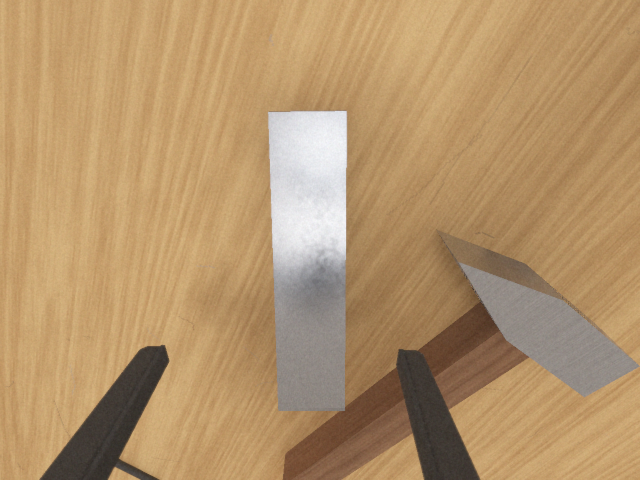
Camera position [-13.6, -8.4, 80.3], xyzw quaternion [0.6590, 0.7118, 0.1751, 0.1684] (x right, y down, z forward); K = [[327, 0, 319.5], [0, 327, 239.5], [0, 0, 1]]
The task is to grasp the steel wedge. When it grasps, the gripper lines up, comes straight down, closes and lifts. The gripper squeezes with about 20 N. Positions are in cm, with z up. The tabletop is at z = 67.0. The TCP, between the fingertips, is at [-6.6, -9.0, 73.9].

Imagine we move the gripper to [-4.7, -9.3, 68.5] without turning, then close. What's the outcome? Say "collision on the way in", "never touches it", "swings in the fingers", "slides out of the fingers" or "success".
success

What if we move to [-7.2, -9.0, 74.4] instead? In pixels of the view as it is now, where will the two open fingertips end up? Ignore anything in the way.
[156, 351] and [405, 355]

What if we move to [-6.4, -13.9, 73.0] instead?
[15, 324] and [227, 327]

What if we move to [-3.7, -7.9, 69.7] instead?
[243, 327] and [390, 329]
